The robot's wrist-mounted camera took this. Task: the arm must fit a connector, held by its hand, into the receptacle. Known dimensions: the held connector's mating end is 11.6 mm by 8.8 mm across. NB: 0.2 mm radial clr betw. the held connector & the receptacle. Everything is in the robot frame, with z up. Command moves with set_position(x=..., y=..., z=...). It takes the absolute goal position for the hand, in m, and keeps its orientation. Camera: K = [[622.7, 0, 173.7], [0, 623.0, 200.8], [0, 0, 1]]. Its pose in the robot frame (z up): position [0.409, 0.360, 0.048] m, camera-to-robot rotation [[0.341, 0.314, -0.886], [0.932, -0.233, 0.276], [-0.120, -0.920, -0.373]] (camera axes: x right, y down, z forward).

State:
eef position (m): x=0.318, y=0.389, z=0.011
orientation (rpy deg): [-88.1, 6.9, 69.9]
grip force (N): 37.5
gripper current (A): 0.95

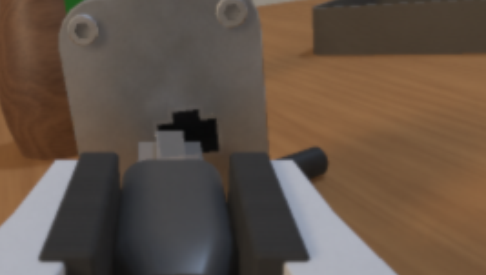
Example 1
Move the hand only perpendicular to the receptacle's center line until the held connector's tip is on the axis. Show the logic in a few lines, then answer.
Now at x=0.318, y=0.389, z=0.011
Move by x=0.001, y=0.004, z=0.001
x: 0.318 + 0.001 = 0.319
y: 0.389 + 0.004 = 0.393
z: 0.011 + 0.001 = 0.012
So: set_position(x=0.319, y=0.393, z=0.012)
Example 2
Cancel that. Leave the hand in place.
set_position(x=0.318, y=0.389, z=0.011)
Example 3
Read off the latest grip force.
37.5 N
